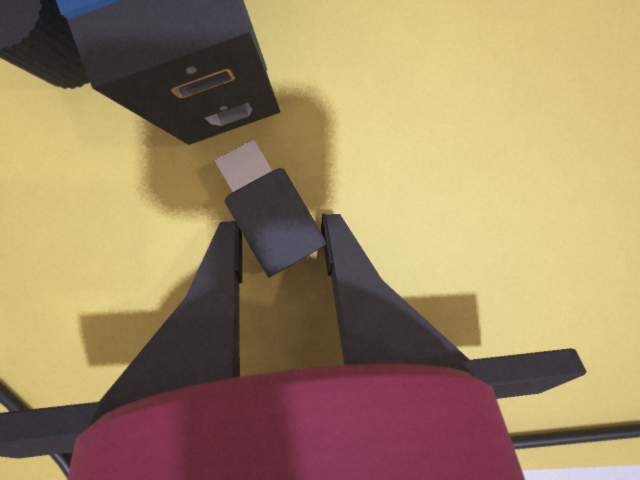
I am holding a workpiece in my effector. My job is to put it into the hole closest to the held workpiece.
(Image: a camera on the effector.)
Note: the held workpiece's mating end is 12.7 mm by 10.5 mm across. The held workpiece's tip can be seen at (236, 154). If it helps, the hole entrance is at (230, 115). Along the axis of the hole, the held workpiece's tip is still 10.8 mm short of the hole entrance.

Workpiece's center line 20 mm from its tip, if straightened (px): (258, 218)

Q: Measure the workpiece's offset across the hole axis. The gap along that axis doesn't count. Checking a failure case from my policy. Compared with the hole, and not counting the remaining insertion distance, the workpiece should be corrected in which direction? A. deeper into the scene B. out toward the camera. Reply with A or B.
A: B
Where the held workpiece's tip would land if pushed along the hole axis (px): (224, 120)
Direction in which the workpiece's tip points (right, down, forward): [-0.50, -0.86, 0.04]
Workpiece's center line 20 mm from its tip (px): (269, 212)

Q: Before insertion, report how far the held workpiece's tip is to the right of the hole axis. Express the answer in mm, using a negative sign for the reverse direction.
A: -2

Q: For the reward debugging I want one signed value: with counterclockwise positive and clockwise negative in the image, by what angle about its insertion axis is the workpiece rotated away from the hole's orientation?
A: -8°

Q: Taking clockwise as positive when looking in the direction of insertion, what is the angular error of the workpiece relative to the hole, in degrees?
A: 8°

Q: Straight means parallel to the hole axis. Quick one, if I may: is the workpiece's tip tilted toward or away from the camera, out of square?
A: Away

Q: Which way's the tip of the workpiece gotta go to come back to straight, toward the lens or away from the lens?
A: Toward

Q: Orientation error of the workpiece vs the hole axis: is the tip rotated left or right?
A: Left

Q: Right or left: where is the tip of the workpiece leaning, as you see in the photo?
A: left
